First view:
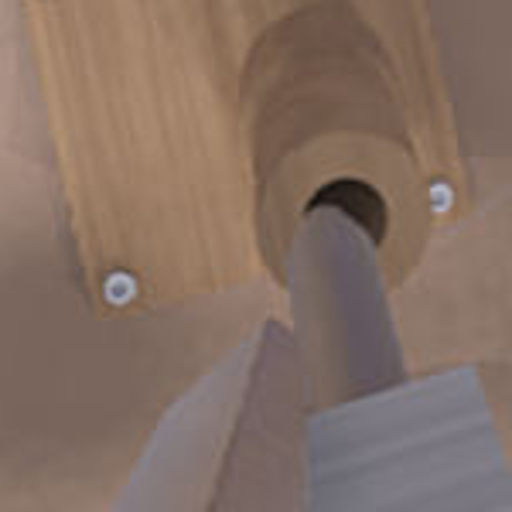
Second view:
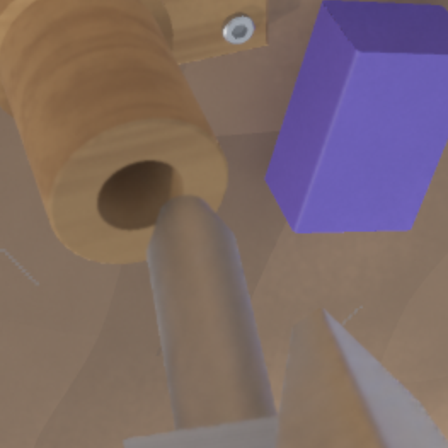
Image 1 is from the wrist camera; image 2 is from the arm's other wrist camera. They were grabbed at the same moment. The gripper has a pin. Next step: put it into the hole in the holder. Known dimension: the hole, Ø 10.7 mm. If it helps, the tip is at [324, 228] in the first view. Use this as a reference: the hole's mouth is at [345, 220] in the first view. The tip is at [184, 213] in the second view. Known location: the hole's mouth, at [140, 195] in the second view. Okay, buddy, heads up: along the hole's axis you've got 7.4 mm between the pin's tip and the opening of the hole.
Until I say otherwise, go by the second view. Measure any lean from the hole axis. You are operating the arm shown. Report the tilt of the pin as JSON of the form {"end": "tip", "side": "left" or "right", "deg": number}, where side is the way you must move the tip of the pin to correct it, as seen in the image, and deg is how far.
{"end": "tip", "side": "left", "deg": 9}
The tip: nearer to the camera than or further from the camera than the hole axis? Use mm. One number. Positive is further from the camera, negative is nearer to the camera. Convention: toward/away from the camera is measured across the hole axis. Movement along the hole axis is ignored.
-1.7
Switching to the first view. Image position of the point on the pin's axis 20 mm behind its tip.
[348, 350]
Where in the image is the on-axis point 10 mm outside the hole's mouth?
[353, 260]
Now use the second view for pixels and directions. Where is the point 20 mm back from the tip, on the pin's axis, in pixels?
[210, 345]
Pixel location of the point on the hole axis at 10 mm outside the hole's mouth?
[164, 251]
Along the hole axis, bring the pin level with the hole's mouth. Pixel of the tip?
[166, 173]
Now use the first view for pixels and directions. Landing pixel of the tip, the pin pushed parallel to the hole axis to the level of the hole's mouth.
[319, 200]
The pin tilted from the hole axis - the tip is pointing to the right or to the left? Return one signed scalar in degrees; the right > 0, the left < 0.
-1
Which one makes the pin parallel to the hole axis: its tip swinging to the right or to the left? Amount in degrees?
right, 1 degree
